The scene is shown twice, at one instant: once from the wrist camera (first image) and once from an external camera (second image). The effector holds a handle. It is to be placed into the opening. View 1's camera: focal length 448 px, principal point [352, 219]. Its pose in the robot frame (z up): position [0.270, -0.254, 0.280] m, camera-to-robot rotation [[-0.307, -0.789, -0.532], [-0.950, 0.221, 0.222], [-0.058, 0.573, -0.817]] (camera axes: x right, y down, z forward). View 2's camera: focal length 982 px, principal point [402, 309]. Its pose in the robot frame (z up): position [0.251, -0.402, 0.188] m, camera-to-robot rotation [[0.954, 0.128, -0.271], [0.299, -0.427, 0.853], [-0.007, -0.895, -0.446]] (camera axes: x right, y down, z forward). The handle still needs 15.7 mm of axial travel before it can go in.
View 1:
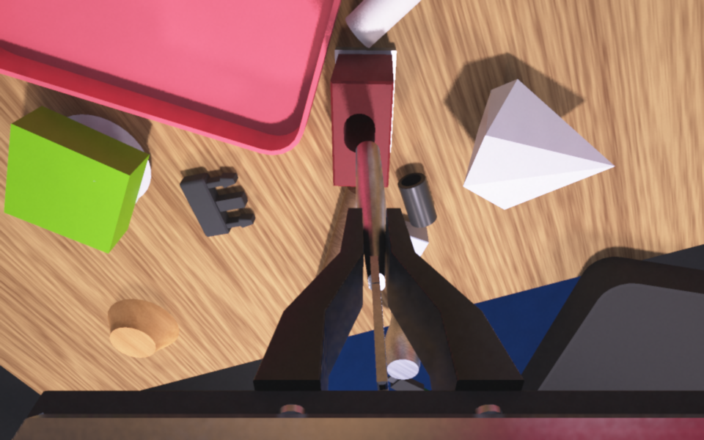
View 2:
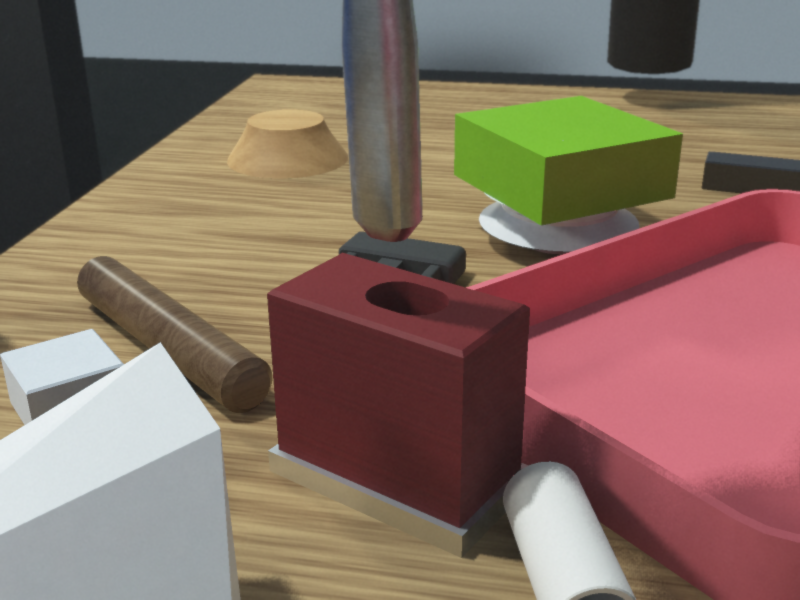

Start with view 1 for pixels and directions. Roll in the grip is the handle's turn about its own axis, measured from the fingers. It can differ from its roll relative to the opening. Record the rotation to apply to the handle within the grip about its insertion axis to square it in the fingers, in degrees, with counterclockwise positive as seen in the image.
-6°

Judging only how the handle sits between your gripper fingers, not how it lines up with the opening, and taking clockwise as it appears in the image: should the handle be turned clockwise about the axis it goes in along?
Yes

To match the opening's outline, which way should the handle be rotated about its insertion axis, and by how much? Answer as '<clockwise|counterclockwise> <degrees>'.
clockwise 6

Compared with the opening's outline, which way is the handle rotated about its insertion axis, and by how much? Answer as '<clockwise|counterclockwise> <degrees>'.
counterclockwise 6

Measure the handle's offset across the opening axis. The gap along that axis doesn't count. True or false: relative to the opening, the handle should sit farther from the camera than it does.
False

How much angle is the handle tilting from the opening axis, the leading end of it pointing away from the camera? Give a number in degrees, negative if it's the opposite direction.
+1

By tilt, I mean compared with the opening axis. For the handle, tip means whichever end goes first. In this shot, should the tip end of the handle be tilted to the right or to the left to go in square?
It should be tilted to the right.

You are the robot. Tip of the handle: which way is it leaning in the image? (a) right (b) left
b
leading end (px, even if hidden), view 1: [367, 153]
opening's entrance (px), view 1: [359, 133]
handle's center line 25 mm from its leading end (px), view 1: [369, 183]
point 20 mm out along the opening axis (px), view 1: [357, 154]
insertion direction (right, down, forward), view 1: [0.06, -0.57, 0.82]
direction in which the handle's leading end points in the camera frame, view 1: [0.00, -0.57, 0.82]
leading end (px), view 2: [388, 234]
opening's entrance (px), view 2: [406, 297]
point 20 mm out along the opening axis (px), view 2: [406, 210]
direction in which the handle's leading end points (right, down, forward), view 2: [0.03, 0.87, 0.49]
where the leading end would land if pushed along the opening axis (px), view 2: [389, 303]
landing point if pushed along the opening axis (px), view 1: [368, 137]
